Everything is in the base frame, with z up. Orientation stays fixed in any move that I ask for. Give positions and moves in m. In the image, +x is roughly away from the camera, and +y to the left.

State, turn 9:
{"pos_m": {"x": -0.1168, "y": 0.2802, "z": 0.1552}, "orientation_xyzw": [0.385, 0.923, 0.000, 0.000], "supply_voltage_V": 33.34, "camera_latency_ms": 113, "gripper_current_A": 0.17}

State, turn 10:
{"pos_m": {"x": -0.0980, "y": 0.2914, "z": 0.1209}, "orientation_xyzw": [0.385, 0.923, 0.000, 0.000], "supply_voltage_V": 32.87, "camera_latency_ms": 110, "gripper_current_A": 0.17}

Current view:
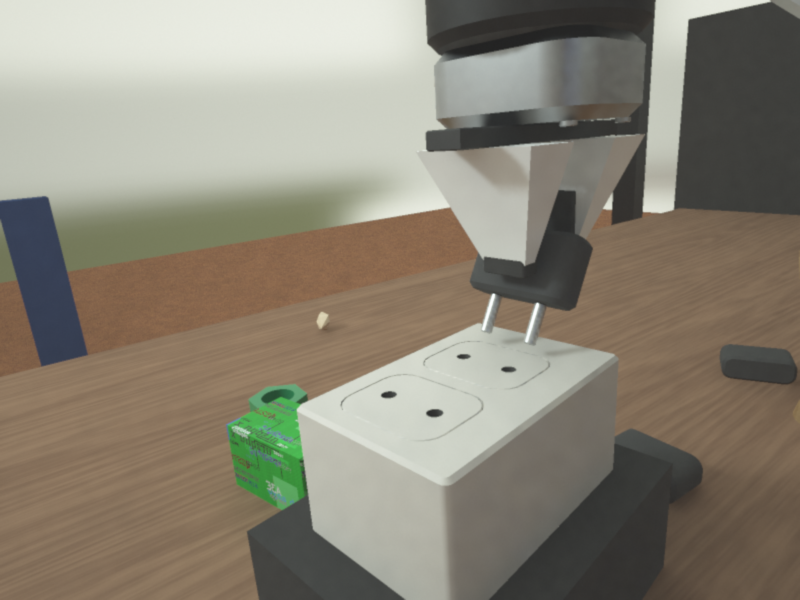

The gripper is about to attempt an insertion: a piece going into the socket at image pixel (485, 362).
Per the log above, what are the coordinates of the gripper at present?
{"x": -0.0980, "y": 0.2914, "z": 0.1209}
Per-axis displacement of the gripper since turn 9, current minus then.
{"x": 0.0188, "y": 0.0112, "z": -0.0343}
